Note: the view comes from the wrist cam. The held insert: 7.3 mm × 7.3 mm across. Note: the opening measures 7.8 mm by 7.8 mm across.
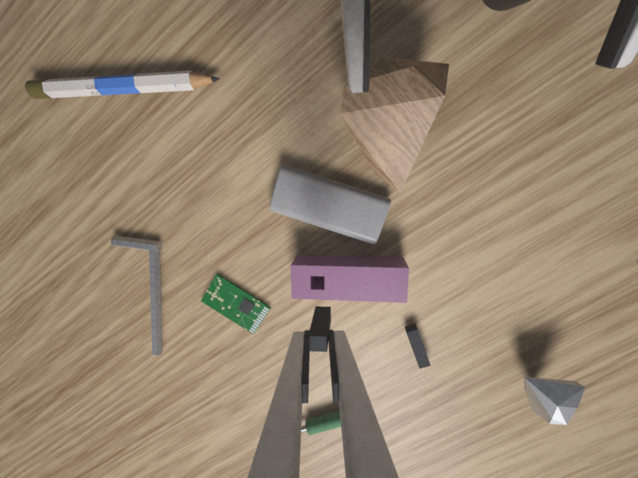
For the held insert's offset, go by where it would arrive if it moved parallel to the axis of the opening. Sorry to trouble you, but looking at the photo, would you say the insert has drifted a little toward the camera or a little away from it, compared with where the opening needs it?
away

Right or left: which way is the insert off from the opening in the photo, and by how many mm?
Right, 7.0 mm
